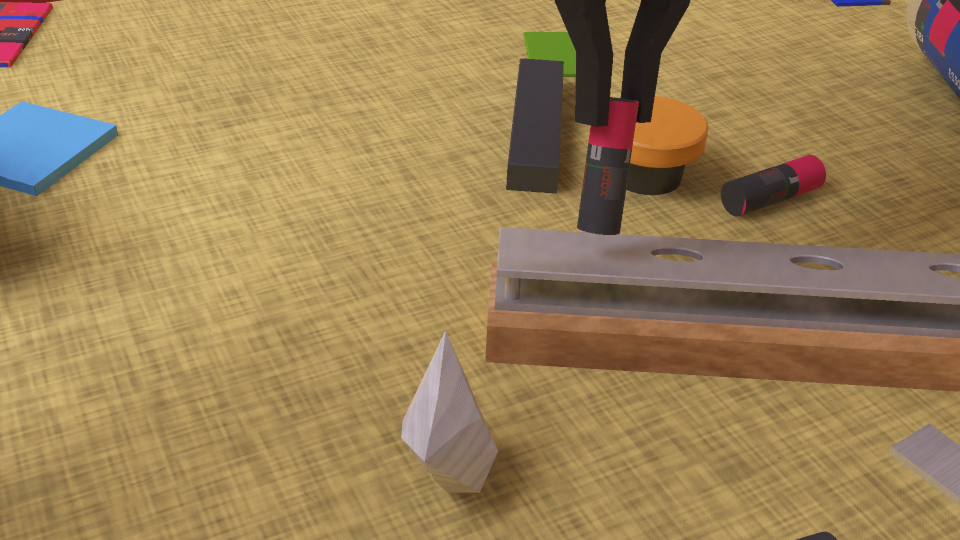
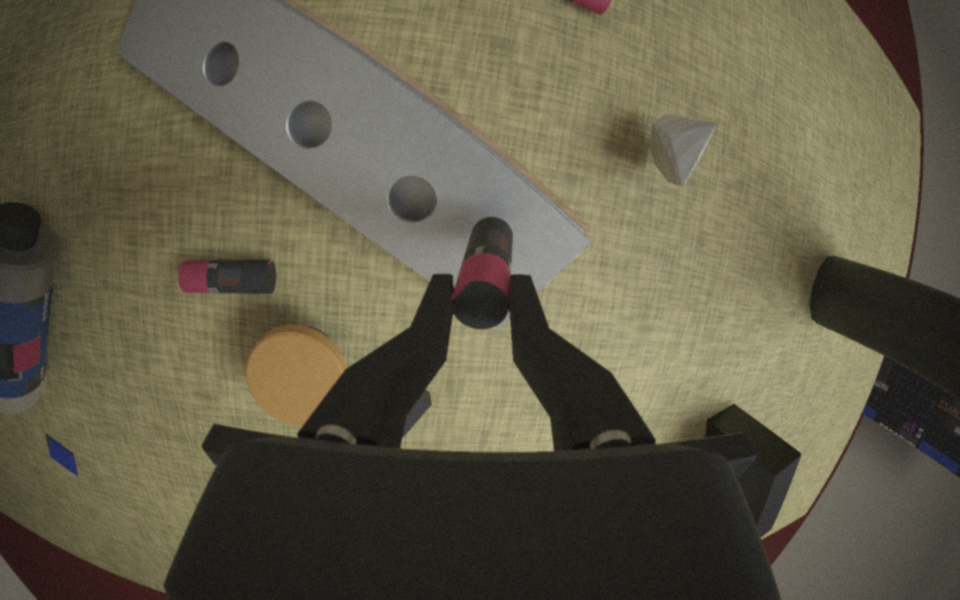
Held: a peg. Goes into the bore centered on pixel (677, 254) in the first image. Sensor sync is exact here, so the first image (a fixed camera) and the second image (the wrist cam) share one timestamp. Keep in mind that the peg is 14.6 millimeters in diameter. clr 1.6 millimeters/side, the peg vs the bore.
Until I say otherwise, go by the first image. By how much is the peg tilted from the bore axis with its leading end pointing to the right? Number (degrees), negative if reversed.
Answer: -3
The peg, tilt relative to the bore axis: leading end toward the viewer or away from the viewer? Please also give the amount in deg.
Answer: 3° toward
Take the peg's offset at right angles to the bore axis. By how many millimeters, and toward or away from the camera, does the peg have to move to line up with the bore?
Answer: 14.7 mm away from the camera.
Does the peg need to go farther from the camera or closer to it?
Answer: Farther from the camera, by 14.7 mm.
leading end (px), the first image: [598, 229]
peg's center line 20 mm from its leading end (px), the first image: [606, 171]
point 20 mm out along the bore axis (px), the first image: [683, 197]
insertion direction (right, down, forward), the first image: [-0.05, 0.96, 0.29]
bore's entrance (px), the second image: [411, 200]
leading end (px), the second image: [492, 236]
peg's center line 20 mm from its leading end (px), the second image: [487, 262]
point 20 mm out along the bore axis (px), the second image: [399, 219]
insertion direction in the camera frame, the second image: [0.02, -0.54, 0.84]
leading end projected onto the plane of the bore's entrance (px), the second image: [491, 226]
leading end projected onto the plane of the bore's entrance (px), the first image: [596, 257]
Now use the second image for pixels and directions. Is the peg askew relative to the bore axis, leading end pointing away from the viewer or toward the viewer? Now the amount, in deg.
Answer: 1° toward
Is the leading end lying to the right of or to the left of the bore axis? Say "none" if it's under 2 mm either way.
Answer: right
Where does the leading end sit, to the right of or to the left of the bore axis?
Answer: right
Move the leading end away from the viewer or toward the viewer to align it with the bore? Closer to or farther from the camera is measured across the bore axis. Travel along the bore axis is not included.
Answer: toward
